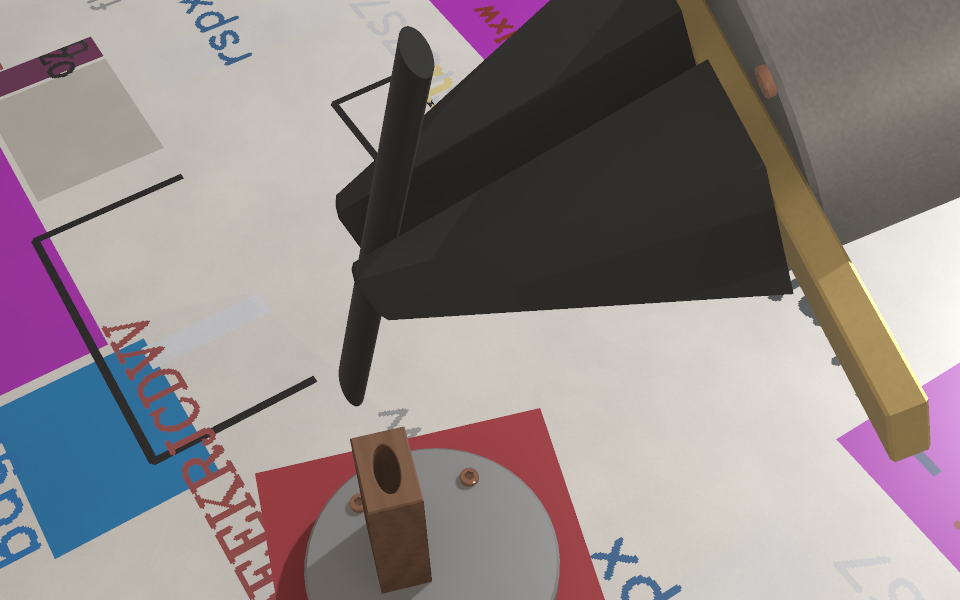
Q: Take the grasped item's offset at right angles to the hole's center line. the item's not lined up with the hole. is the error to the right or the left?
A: to the left
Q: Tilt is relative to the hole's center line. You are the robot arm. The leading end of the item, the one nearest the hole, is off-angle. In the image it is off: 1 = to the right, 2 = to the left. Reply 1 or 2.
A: 2
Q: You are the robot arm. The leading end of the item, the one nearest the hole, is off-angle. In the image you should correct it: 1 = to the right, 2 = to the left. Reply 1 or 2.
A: 1
